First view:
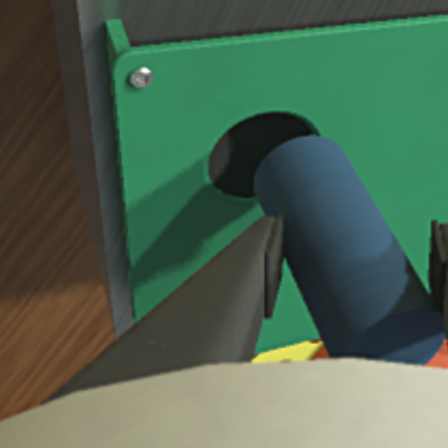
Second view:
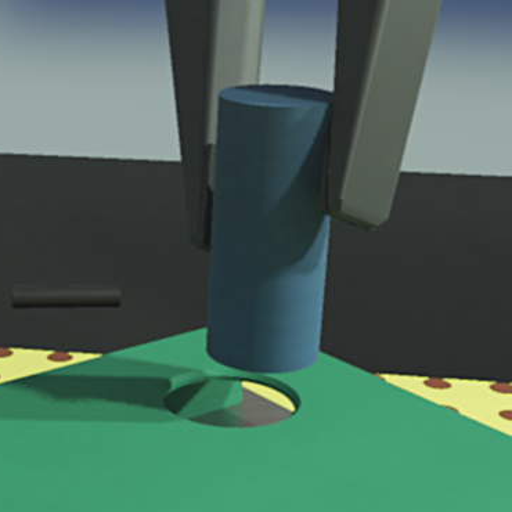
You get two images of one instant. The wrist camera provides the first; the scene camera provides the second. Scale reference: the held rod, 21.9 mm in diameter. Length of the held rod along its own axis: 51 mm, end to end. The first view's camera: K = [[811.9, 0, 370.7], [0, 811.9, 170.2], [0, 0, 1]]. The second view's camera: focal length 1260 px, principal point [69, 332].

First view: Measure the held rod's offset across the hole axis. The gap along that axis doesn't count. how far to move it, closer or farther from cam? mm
farther, 1.3 mm

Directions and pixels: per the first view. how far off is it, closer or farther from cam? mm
closer, 1.3 mm

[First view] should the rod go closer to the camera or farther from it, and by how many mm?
farther from the camera, 1.3 mm

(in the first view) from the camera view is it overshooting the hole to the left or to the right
to the right

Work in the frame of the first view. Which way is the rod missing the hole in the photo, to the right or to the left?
It's missing it to the right.

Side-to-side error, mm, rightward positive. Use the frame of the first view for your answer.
5.9 mm
